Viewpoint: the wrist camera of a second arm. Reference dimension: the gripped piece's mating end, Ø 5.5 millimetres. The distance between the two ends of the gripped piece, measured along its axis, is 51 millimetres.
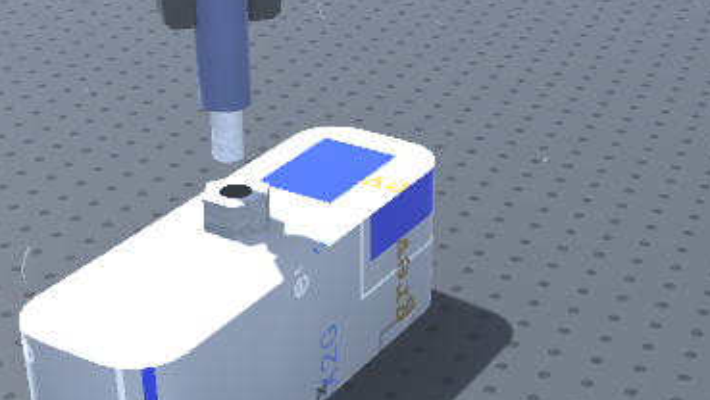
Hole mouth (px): [235, 191]
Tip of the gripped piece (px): [228, 159]
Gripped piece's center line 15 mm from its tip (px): [224, 80]
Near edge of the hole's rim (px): [236, 198]
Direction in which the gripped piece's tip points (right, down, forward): [0.01, 0.84, 0.54]
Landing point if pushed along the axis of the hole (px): [230, 188]
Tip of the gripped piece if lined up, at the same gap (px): [234, 162]
